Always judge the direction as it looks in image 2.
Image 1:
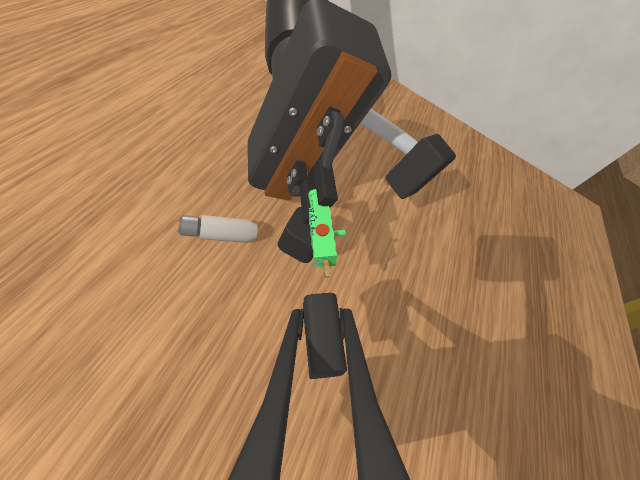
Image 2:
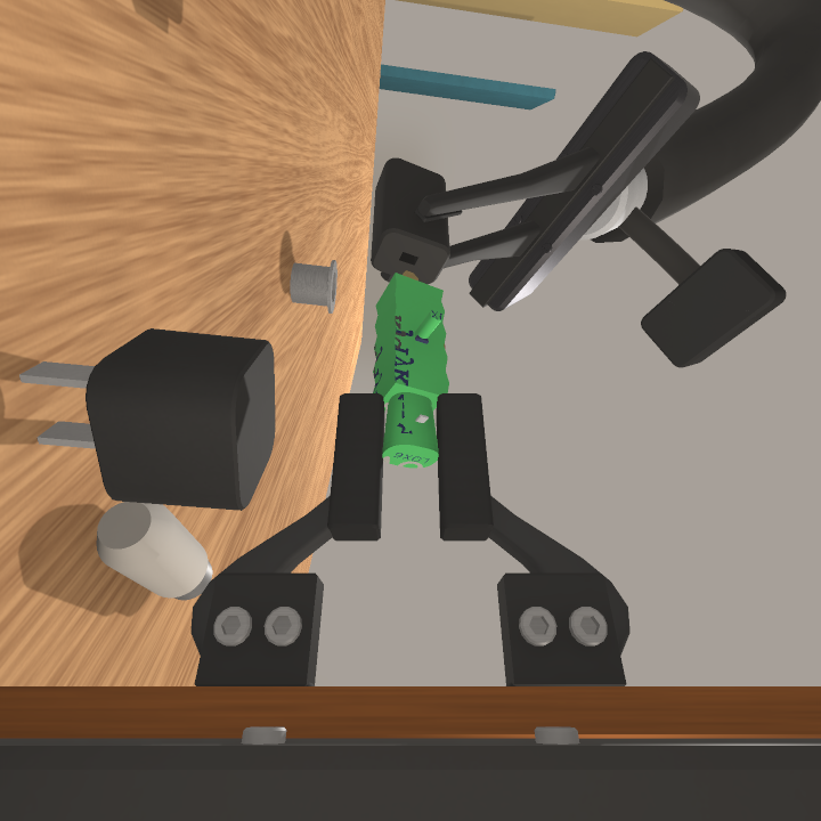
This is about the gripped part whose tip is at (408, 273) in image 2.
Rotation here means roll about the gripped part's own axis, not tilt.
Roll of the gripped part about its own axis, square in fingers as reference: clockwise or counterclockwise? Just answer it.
Clockwise
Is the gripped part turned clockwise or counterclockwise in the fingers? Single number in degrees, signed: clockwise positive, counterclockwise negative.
26
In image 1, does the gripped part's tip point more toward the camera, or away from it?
Toward
